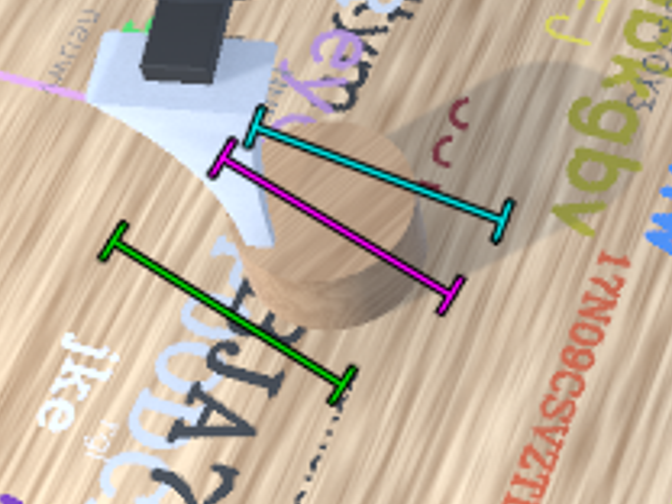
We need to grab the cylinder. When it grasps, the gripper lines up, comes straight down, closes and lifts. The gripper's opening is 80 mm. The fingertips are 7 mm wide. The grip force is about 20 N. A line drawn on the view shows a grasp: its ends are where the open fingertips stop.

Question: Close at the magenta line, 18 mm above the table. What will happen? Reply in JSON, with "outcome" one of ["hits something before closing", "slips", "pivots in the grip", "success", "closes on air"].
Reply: {"outcome": "success"}
